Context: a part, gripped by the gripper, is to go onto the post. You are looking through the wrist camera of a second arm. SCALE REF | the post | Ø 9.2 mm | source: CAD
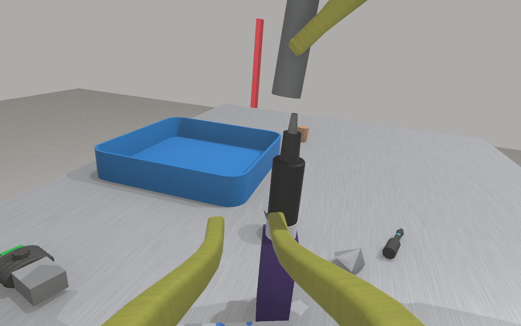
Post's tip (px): [294, 113]
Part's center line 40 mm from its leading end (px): [302, 4]
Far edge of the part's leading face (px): [286, 95]
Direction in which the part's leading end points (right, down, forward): [-0.16, 0.95, 0.28]
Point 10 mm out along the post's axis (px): [297, 91]
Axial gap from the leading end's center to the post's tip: 5.7 mm
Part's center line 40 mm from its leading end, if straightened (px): [295, 2]
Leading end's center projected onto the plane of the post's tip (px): [284, 108]
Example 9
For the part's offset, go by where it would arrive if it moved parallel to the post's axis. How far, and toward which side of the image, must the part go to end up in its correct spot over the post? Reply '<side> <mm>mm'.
right 4.8mm
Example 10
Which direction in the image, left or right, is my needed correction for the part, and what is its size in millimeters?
Right, 4.8 mm
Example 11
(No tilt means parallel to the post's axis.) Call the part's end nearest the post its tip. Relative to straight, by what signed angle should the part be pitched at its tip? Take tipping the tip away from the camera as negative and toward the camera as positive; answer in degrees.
-5.3°
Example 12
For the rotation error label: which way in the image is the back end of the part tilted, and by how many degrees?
Right, 4.2°
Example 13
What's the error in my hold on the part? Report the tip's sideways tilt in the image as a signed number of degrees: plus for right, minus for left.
-4.2°
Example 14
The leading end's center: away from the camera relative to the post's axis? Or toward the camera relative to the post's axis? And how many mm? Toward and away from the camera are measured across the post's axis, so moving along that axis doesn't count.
Away, 10.3 mm
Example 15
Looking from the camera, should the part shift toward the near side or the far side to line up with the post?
Near side
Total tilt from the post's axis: 6.8 degrees
